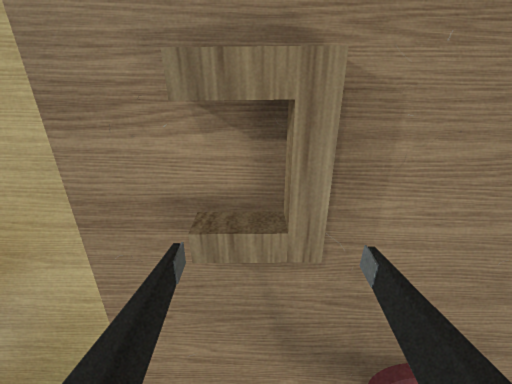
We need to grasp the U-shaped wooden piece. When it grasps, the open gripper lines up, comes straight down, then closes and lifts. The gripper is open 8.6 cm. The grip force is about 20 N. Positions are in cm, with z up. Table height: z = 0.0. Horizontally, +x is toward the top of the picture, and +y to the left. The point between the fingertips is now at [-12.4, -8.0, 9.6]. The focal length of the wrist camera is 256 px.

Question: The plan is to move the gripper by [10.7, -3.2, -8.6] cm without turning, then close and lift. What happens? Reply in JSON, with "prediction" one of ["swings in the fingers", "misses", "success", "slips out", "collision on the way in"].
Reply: {"prediction": "misses"}
